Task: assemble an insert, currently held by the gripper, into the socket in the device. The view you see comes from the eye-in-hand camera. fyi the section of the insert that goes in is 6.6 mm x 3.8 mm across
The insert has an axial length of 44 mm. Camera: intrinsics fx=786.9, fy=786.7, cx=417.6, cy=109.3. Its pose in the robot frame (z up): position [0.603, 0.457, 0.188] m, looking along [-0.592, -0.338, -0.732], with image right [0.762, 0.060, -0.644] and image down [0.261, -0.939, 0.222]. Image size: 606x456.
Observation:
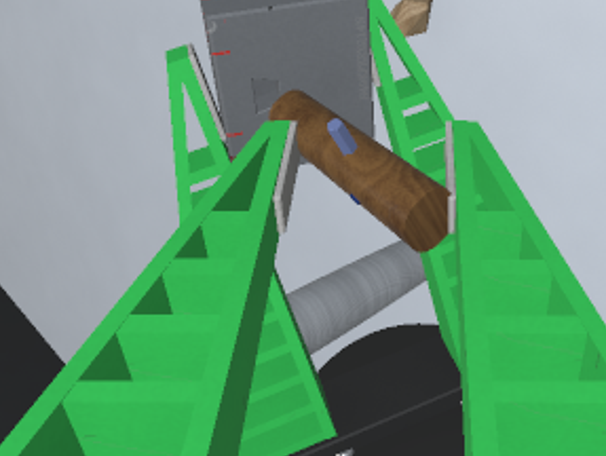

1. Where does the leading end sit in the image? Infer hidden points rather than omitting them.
(277, 103)
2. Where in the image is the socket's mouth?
(267, 94)
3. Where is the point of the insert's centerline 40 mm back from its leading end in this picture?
(414, 207)
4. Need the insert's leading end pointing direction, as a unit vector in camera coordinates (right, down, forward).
[-0.64, -0.40, 0.66]
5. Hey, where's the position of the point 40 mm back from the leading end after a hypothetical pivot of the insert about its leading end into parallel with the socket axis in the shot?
(324, 247)
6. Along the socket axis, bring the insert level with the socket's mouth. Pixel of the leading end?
(274, 94)
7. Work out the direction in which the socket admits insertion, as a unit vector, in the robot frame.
[-0.84, 0.21, -0.49]
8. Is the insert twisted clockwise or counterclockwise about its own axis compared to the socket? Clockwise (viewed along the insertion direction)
counterclockwise
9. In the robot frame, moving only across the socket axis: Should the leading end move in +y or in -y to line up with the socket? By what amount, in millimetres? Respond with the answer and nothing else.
0.0 mm
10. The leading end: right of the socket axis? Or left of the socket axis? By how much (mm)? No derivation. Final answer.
right, 1.2 mm
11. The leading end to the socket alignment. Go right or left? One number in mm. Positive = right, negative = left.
-1.2
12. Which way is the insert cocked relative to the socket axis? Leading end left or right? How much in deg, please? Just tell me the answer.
left, 22°
